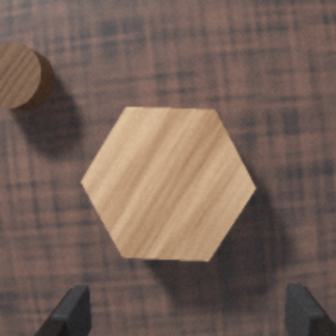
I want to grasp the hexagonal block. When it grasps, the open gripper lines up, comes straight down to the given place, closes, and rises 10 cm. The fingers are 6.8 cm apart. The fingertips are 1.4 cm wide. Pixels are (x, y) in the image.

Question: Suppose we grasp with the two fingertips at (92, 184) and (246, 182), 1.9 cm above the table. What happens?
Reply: A finger hits the hexagonal block on the way in.
